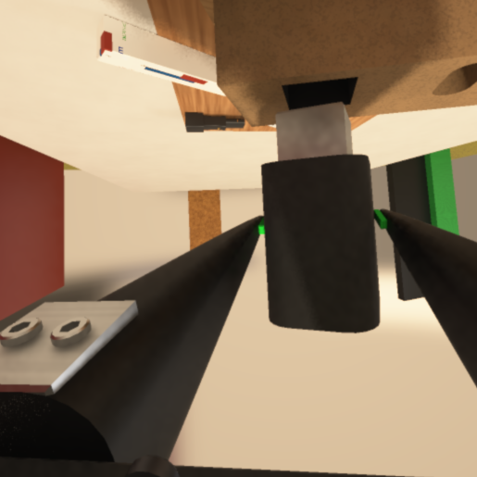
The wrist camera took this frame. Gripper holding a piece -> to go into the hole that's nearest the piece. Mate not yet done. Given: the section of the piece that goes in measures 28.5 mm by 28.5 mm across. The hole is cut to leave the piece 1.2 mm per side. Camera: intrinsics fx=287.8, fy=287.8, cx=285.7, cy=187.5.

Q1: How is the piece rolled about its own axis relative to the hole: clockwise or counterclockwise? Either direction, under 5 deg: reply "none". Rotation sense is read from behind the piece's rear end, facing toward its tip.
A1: counterclockwise
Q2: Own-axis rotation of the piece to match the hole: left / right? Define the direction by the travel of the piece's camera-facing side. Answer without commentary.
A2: right
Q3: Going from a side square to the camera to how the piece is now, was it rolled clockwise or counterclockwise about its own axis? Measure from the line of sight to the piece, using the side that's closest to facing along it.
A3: counterclockwise
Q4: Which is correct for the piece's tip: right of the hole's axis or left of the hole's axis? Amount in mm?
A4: 2 mm left
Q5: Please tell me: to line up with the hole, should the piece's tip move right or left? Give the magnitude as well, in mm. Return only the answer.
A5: 2 mm right
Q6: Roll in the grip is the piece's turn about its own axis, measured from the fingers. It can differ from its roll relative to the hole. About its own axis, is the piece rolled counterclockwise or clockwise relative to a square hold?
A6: counterclockwise
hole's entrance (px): (319, 95)
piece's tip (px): (315, 116)
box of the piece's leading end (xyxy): [277, 101, 348, 127]
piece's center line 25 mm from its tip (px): (319, 170)
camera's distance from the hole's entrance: 13.9 cm
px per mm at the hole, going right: 2.2
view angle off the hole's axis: 68.4 deg
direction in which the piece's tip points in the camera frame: [-0.06, -1.00, 0.05]
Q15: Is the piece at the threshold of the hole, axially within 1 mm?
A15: no
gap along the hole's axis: 9 mm
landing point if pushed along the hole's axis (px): (314, 96)
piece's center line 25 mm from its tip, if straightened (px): (319, 170)
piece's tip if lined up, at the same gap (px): (320, 115)
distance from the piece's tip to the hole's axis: 2 mm
